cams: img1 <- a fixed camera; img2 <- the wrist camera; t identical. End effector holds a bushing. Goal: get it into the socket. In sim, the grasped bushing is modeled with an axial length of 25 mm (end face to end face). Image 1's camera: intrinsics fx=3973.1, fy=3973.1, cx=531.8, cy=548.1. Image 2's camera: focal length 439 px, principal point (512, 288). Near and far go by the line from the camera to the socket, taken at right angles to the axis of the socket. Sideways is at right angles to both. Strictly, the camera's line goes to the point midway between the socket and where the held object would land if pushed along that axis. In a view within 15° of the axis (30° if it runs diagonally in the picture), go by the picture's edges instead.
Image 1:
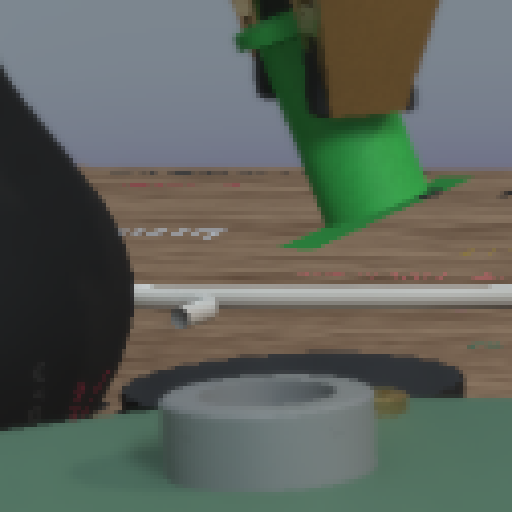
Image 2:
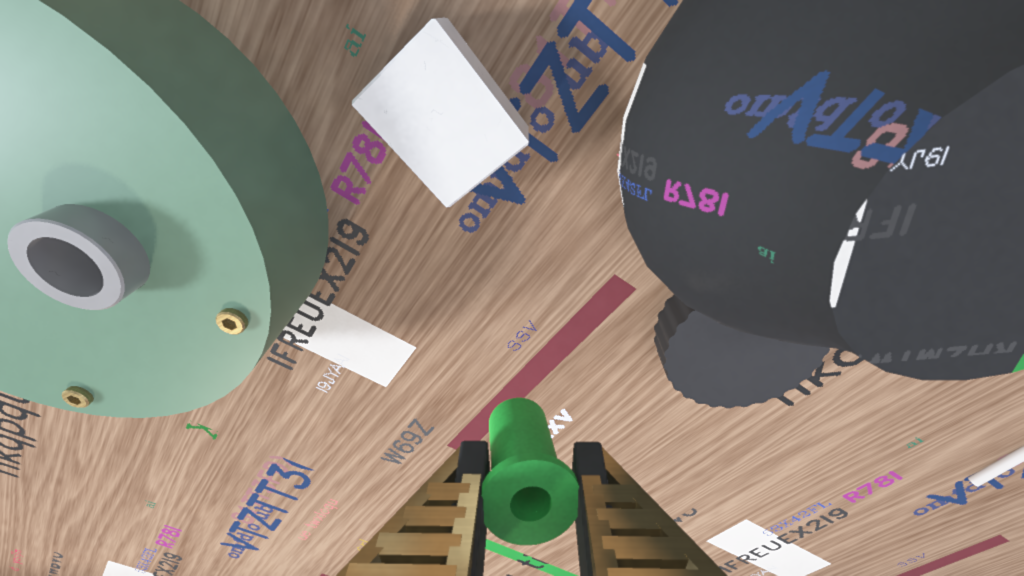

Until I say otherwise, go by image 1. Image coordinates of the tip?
(376, 206)
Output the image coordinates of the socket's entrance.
(266, 393)
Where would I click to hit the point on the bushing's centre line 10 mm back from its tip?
(346, 126)
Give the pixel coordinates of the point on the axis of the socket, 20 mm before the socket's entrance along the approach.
(256, 184)
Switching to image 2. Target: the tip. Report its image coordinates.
(517, 423)
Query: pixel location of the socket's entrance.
(65, 268)
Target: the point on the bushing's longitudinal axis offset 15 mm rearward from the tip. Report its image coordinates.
(524, 467)
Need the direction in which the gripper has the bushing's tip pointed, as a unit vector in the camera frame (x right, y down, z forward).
[-0.08, -0.26, 0.96]
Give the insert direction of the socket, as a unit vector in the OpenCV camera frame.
[0.03, -0.54, 0.84]
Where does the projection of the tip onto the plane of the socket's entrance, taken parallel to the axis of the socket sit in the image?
(518, 408)
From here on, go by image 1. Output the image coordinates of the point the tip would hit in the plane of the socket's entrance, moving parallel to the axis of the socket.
(378, 242)
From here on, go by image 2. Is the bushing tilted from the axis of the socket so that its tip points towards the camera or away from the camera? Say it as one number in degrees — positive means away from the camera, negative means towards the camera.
17.5
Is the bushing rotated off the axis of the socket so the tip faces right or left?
Right
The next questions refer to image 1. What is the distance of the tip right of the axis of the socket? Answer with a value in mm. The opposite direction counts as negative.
12.5
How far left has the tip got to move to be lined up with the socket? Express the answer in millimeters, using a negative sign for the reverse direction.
12.5
